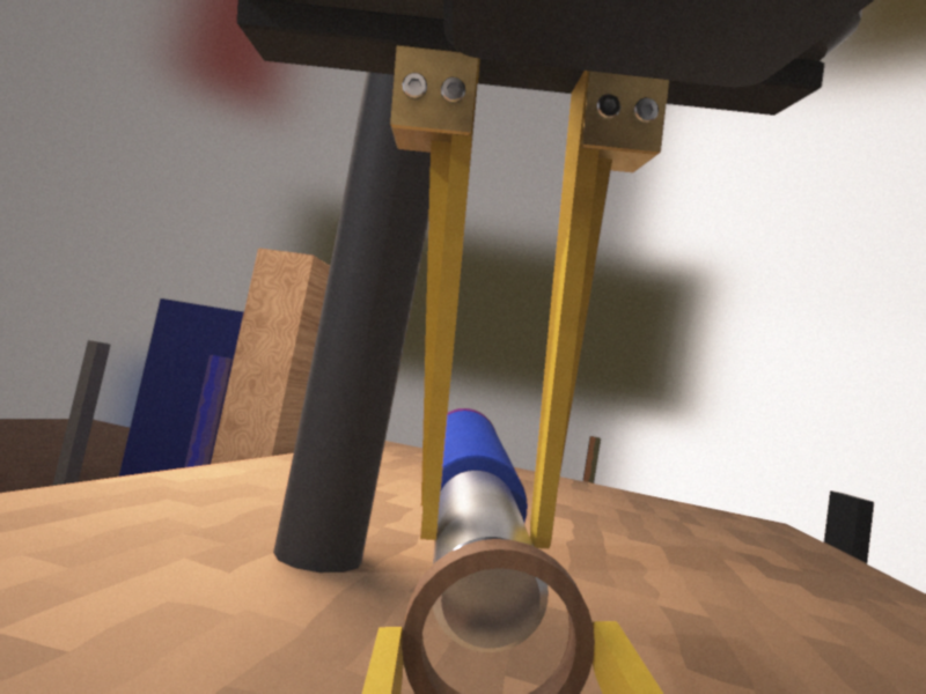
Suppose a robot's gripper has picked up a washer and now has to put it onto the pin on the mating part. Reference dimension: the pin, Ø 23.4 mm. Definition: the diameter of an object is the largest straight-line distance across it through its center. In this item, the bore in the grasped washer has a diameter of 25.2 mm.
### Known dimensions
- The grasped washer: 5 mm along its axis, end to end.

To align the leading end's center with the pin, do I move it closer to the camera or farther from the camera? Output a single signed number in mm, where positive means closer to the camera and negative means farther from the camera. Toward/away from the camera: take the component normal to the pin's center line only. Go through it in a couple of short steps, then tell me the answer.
Leading end at (496, 629), pin at (490, 599)
Gap along the axis ≈ 13.2 mm
Pushed straight on, it lands at (489, 593)
Its miss has a component of 6.5 px closer to the camera
Scale that way ≈ 5.05 px/mm
Offset = 6.5 / 5.05 = 1.3 mm
Answer: -1.3
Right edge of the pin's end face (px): (539, 590)
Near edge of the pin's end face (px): (482, 551)
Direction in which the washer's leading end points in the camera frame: [-0.03, -0.03, 1.00]
